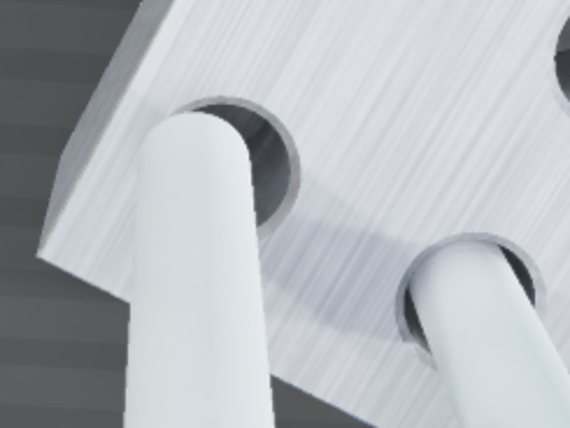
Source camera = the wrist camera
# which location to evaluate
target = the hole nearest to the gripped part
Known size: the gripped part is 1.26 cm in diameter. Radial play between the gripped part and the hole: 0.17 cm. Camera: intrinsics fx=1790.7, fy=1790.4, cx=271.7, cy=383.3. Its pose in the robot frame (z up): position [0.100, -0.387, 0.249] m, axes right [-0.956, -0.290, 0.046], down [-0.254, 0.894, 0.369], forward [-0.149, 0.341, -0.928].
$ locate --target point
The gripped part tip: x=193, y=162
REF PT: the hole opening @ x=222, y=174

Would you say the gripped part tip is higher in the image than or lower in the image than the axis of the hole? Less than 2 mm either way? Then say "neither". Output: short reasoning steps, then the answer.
Tip at x=193, y=162, hole at x=222, y=174
Gap along the axis ≈ 3.8 mm
Pushed straight in, it lands at x=193, y=153
Its miss has a component of 20.8 px toward the top of the picture
Scale that way ≈ 8.47 px/mm
Offset = 20.8 / 8.47 = 2.5 mm
Answer: higher
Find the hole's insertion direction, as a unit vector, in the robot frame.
[0.00, 0.00, -1.00]
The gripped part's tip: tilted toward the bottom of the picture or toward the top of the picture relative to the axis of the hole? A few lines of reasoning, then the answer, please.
Tip at x=193, y=162
50 mm back along its center line: x=198, y=375
If it were straight, that would be at x=197, y=308
The difference has a component of 69.0 px toward the bottom of the picture
At about 10.69 px/mm, that's 69.0 / 10.69 = 6.5 mm
Its back end leans asin(6.5 / 50) = 7° that way, so its tip points toward the top of the picture
Answer: up
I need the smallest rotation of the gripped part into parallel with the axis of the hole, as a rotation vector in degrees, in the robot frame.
[7, 2, 0]
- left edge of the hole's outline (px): x=153, y=175
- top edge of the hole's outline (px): x=221, y=106
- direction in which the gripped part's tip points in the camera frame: [-0.05, -0.49, 0.87]
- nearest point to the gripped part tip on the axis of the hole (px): x=222, y=182
